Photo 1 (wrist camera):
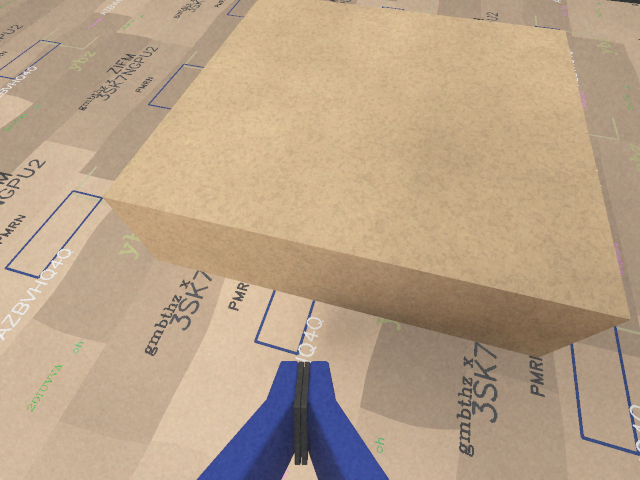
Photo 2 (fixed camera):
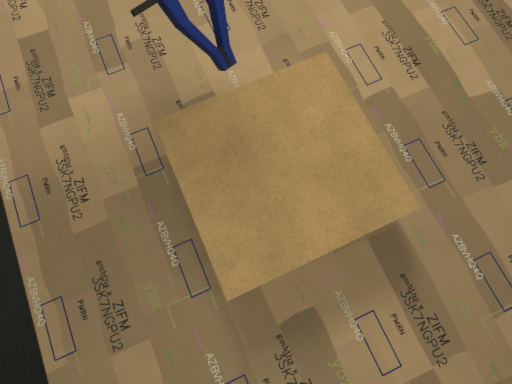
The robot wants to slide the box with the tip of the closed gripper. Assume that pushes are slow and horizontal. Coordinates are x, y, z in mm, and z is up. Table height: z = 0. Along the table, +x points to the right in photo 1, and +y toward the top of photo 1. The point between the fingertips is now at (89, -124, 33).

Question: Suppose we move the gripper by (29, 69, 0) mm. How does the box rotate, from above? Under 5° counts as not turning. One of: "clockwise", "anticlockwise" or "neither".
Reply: neither

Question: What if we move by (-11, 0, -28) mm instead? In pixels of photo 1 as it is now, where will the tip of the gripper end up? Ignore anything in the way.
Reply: (282, 395)

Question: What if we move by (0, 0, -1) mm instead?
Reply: (304, 387)

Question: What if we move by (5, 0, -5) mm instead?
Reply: (318, 388)

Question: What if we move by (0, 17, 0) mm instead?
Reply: (305, 342)

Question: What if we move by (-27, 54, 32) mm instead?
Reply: (236, 224)

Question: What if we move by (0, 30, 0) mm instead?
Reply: (306, 311)

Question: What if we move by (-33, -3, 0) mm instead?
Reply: (218, 395)
